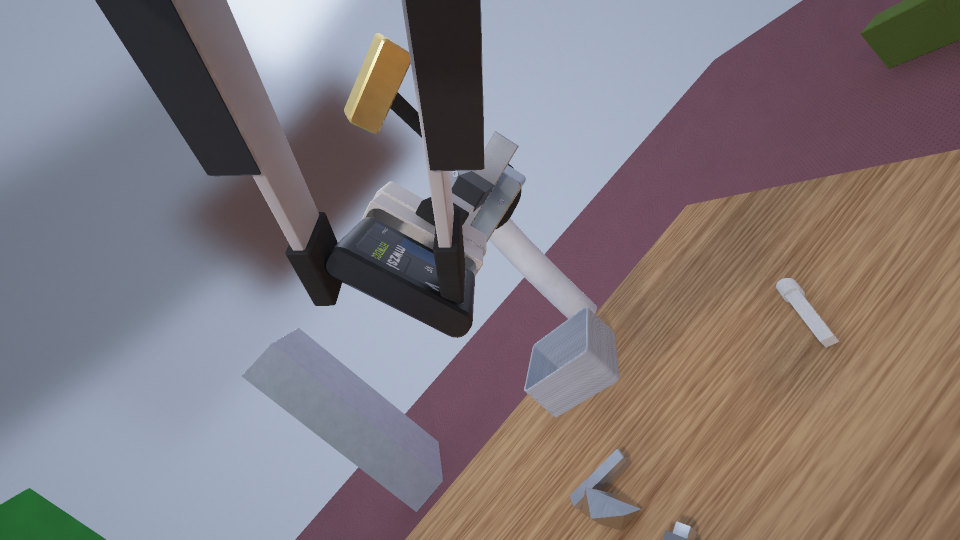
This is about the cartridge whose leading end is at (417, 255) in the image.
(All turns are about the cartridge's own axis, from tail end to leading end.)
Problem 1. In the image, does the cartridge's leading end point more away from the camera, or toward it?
away
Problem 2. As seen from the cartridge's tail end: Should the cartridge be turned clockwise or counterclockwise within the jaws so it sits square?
counterclockwise
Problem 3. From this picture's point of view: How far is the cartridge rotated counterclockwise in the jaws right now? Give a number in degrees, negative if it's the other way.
-32
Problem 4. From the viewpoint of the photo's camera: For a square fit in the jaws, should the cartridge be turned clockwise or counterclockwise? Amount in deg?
32° counterclockwise
